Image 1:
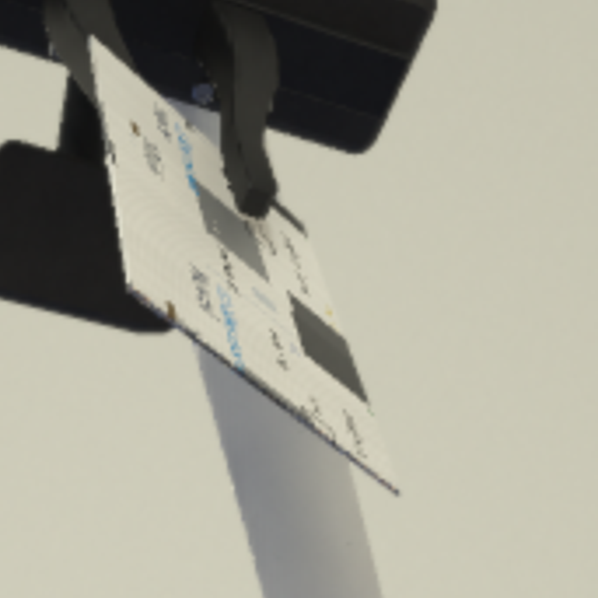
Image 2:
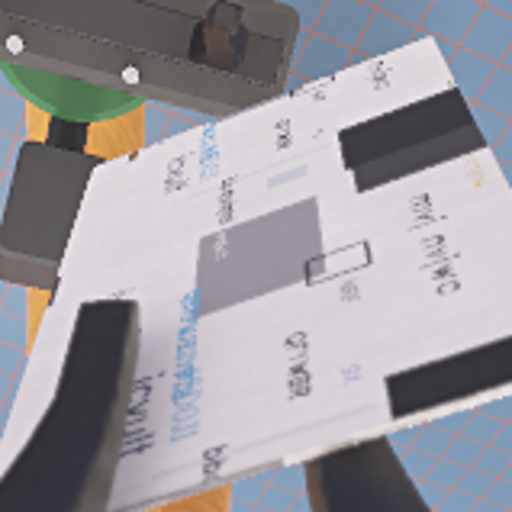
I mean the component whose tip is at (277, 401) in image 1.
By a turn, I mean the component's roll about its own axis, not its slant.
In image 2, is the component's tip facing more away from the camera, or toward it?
away

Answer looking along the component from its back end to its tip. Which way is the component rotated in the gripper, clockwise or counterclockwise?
counterclockwise

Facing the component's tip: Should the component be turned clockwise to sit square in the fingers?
no
